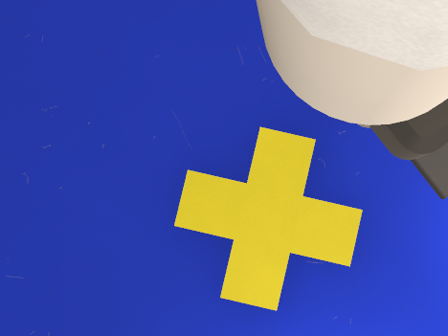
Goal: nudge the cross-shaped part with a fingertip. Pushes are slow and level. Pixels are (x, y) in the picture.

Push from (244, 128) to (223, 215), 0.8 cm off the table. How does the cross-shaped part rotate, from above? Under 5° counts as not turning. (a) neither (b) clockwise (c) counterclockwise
c
